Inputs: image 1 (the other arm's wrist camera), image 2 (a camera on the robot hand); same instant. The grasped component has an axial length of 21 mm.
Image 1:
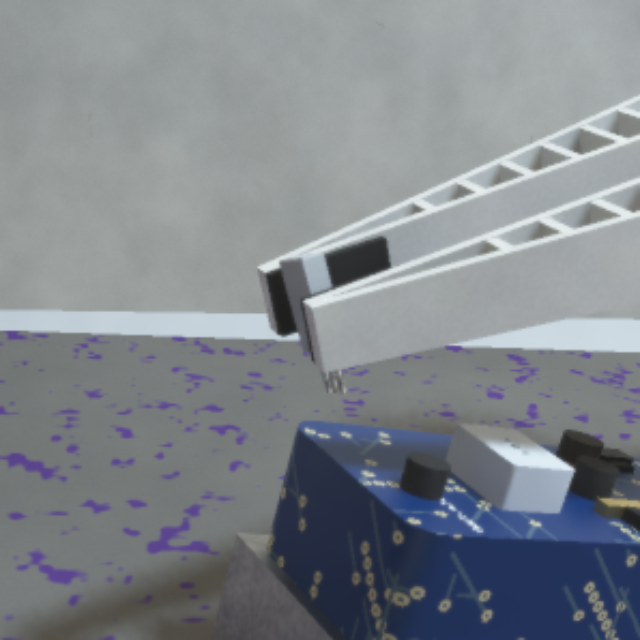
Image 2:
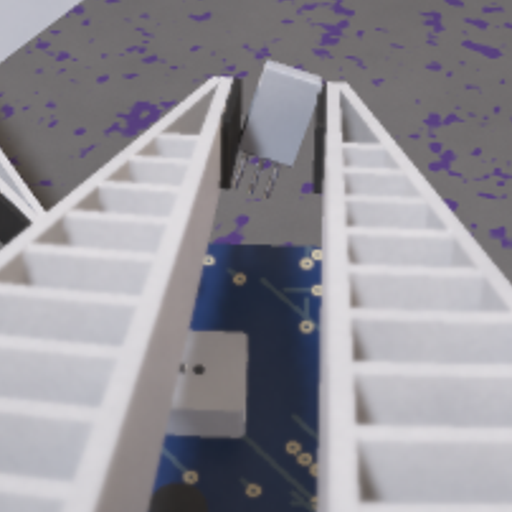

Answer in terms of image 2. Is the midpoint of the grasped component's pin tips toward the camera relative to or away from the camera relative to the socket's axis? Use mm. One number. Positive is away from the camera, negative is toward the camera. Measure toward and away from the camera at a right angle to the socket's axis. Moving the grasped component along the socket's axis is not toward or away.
29.3
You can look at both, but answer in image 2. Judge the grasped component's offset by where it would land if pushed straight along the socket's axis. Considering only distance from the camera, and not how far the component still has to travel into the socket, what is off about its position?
It is too far from the camera
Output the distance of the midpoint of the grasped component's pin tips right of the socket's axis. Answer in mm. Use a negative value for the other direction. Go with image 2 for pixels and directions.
11.1
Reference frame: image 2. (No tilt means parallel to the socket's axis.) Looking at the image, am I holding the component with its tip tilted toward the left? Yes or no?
Yes
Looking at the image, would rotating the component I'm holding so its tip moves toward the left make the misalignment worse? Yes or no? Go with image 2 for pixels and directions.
Yes
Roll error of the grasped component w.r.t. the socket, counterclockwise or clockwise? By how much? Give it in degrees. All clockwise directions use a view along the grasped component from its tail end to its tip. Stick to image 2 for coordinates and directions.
Clockwise, 2°
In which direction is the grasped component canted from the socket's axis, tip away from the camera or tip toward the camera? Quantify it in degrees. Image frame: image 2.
Toward, 23°
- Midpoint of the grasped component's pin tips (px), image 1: (336, 392)
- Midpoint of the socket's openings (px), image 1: (515, 446)
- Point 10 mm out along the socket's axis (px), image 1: (534, 387)
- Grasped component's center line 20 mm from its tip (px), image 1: (301, 260)
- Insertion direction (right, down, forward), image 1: [-0.28, 0.87, 0.40]
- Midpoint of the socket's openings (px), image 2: (180, 368)
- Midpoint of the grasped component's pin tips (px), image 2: (250, 192)
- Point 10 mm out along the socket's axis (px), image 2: (176, 328)
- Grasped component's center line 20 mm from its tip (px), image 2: (293, 75)
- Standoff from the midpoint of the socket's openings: 2.7 mm
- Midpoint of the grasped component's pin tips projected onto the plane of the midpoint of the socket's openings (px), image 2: (250, 204)
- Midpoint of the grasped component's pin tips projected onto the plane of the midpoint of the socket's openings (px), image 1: (332, 409)
